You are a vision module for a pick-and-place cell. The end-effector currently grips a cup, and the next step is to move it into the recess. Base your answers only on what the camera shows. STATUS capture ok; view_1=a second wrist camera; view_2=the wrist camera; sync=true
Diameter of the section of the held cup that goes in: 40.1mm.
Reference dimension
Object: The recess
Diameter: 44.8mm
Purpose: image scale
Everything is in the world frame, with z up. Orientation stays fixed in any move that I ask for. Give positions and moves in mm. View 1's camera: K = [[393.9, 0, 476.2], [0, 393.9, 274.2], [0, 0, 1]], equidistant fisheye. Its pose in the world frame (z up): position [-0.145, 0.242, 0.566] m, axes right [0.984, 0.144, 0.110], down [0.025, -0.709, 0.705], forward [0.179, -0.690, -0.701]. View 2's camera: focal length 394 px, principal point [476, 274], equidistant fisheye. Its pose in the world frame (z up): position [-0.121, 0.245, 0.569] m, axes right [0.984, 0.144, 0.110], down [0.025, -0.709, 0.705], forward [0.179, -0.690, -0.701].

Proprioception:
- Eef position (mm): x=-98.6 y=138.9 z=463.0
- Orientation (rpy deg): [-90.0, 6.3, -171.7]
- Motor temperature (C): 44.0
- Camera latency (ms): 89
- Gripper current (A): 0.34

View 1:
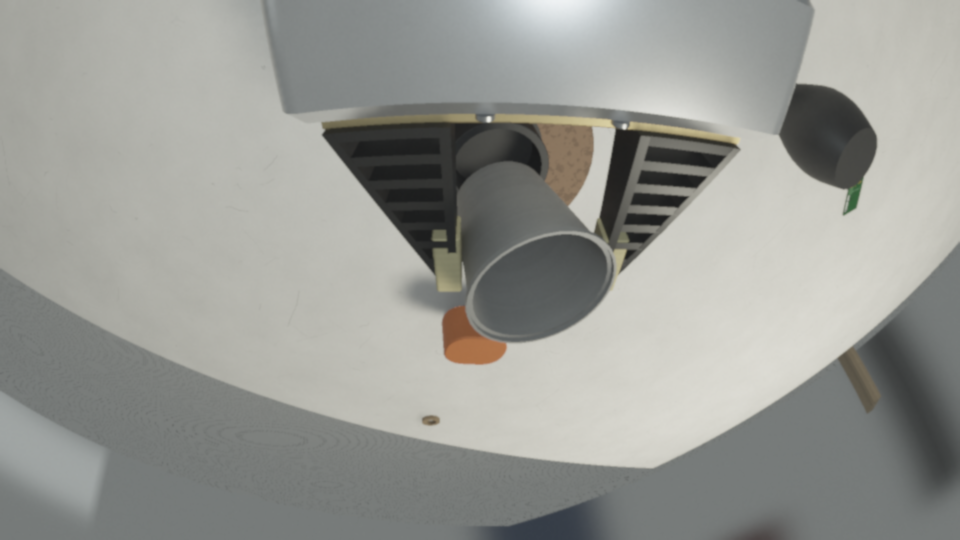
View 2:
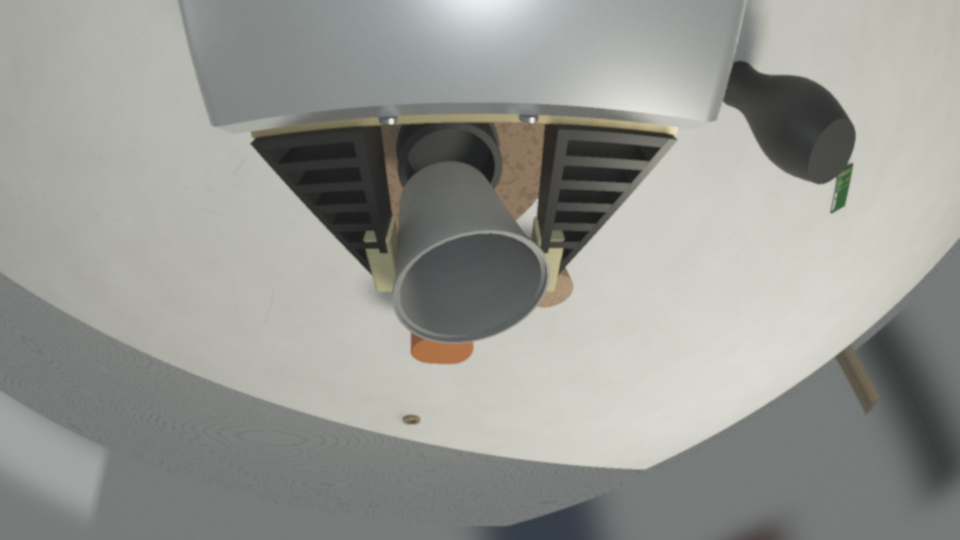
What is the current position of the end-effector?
x=-98.6 y=138.9 z=463.0

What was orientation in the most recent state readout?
[-90.0, 6.3, -171.7]

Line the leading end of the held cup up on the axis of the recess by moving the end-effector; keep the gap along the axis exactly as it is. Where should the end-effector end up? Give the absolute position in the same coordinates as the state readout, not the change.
x=-94.7 y=137.6 z=463.0
